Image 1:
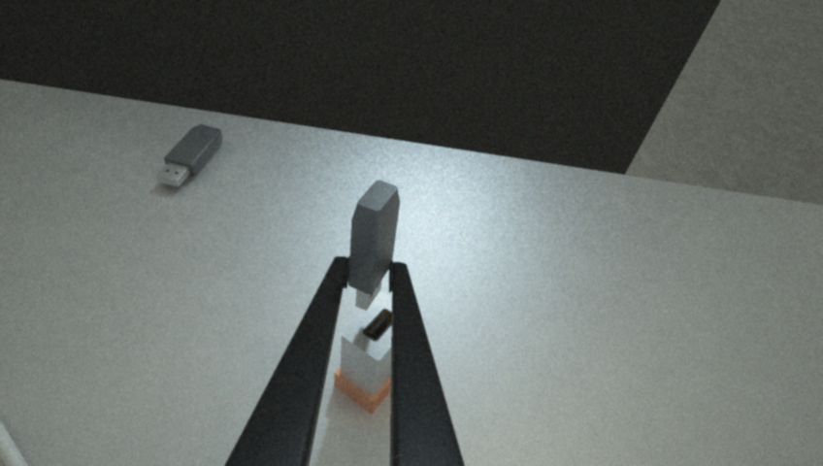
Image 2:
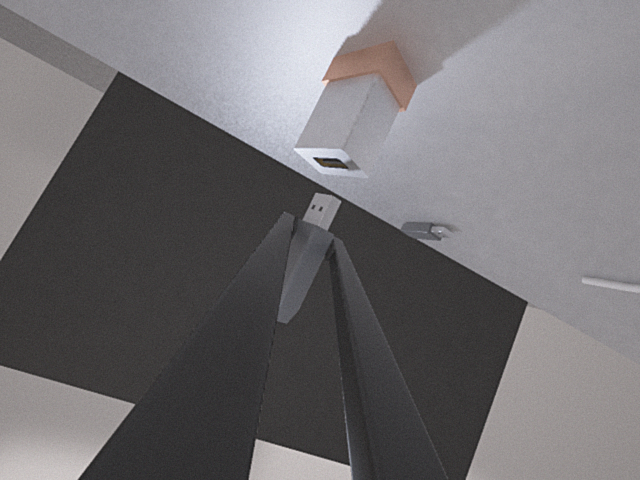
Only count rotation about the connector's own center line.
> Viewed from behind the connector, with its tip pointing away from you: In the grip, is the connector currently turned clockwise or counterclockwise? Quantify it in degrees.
Clockwise, 23°
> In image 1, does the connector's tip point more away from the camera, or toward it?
Away
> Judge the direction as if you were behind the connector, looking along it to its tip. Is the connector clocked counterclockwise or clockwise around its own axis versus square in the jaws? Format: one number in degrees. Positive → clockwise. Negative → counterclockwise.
23
